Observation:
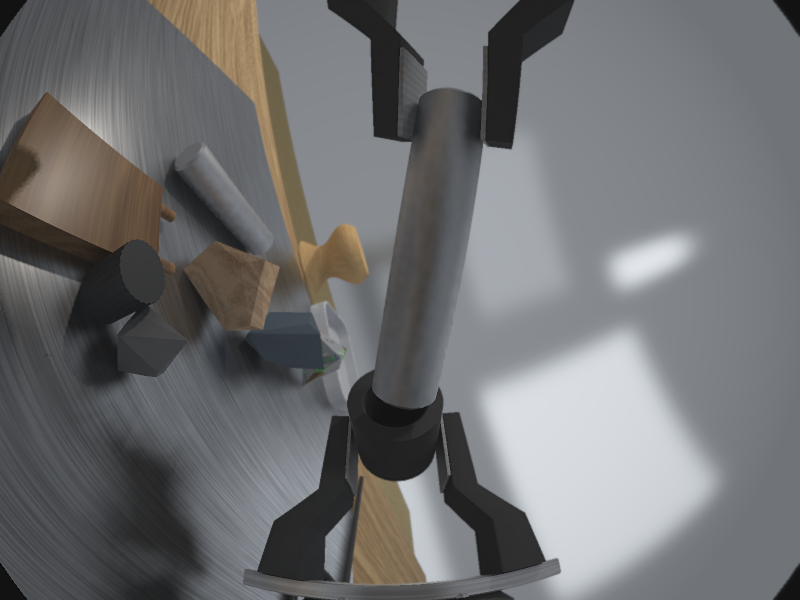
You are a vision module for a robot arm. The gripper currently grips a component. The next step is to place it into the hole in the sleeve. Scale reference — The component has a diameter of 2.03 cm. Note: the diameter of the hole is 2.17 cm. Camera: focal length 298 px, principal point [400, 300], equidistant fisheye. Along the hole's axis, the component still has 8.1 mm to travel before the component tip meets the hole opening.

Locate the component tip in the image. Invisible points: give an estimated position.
[403, 394]
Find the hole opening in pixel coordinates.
[395, 399]
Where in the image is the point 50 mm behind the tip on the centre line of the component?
[433, 232]
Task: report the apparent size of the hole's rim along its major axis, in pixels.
63 px
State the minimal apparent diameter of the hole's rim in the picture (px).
49 px
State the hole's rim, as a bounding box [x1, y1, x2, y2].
[363, 376, 426, 426]
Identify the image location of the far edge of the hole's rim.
[395, 376]
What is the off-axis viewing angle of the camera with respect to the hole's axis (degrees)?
37°
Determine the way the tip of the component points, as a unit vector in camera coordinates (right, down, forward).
[-0.16, 0.97, 0.19]
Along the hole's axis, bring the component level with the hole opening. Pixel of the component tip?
[403, 409]
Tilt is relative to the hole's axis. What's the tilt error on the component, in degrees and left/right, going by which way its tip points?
10° left
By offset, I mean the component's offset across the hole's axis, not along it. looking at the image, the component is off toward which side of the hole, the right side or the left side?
the right side
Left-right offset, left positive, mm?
-3 mm
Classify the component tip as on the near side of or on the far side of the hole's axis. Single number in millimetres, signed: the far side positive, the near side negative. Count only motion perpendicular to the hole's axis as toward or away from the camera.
-4
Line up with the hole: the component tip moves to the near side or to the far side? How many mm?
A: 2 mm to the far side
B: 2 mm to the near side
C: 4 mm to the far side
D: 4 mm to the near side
C
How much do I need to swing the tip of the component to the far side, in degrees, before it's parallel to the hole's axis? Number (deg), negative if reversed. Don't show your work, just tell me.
22
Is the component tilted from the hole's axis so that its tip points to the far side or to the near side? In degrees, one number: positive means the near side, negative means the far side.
22
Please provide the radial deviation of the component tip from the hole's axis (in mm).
5 mm
